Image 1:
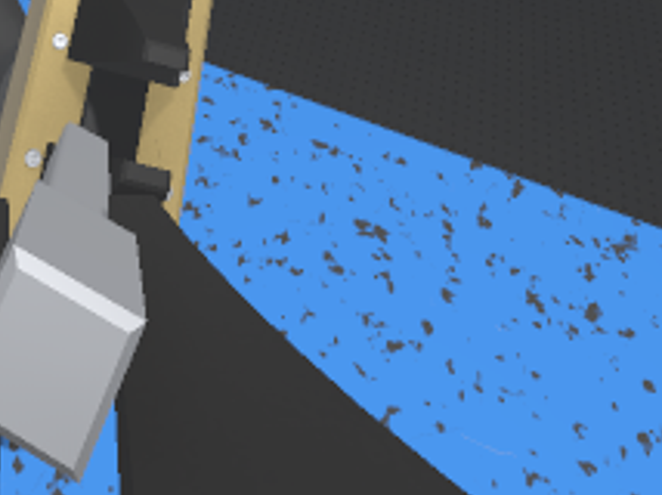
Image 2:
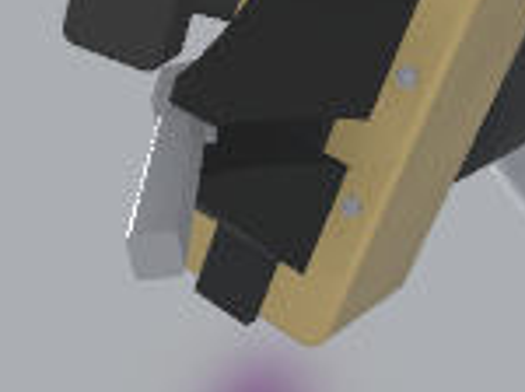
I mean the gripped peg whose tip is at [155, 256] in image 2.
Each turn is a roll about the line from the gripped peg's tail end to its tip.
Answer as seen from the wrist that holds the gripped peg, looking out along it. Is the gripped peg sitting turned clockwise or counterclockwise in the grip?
Clockwise
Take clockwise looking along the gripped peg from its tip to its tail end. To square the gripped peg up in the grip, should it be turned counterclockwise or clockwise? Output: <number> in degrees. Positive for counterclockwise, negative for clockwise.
-27
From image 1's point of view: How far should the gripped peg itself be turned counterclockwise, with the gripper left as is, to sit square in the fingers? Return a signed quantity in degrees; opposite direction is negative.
27
